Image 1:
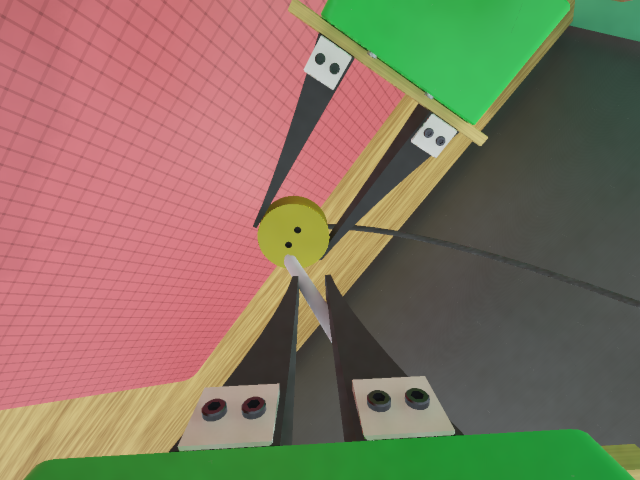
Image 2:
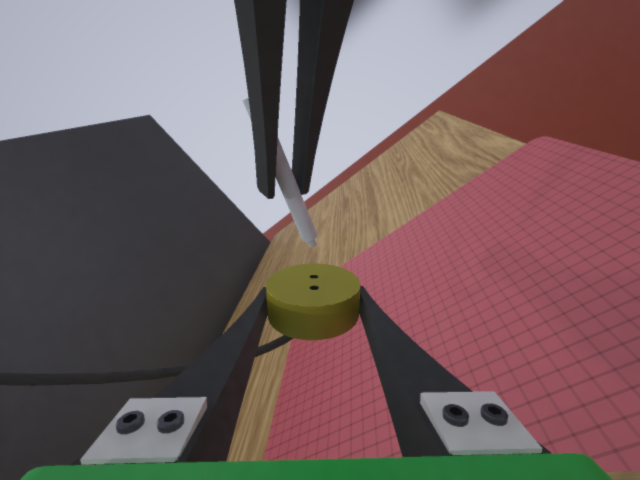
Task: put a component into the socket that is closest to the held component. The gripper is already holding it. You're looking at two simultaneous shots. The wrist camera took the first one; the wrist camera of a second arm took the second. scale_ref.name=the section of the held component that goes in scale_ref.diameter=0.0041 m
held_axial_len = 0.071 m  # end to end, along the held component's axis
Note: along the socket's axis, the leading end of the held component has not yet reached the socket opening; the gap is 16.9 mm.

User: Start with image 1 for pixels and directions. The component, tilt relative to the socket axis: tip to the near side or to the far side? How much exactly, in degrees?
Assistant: near side, 1.5°
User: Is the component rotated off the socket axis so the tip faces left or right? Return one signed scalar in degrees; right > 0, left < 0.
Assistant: -21.0
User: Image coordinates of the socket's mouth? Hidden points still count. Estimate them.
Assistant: [288, 244]
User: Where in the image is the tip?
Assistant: [287, 257]
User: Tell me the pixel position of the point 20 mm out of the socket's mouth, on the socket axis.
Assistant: [287, 259]
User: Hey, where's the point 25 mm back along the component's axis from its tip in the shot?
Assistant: [302, 280]
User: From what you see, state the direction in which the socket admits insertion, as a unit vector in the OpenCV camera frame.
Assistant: [-0.04, -0.42, 0.91]
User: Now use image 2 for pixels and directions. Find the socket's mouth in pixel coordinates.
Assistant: [314, 276]
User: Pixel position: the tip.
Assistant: [313, 245]
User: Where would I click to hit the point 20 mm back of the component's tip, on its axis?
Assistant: [298, 209]
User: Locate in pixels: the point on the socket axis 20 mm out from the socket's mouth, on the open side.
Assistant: [313, 239]
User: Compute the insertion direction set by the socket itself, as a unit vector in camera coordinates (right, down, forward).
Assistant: [0.00, 0.94, 0.33]
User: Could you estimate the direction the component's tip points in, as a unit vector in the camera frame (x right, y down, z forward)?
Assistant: [0.34, 0.84, 0.43]
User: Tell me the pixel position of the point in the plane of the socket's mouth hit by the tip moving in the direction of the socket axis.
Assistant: [313, 276]
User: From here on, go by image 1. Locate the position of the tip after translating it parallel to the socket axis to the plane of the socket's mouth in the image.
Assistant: [288, 245]
